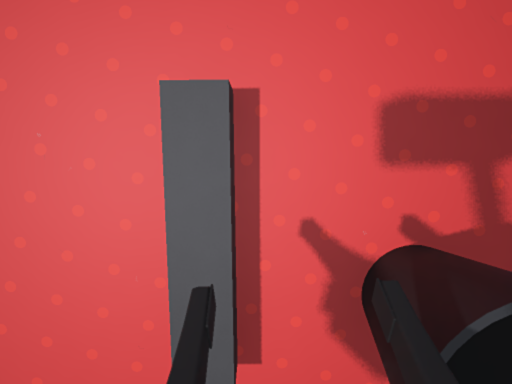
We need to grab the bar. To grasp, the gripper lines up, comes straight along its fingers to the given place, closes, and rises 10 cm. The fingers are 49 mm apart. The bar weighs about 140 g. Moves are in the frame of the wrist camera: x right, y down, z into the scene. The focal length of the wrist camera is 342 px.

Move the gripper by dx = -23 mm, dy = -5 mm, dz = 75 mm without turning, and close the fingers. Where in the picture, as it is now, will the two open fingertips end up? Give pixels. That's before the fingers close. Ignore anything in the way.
[188, 241] and [281, 238]

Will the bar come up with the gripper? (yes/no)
no

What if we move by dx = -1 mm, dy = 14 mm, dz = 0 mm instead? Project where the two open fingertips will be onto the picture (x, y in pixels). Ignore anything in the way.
[212, 342] and [371, 336]

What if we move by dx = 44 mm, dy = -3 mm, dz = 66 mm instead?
[318, 248] and [416, 245]

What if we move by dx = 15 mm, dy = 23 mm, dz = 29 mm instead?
[262, 331] and [387, 327]

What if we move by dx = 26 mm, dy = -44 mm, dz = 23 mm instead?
[292, 158] and [423, 153]
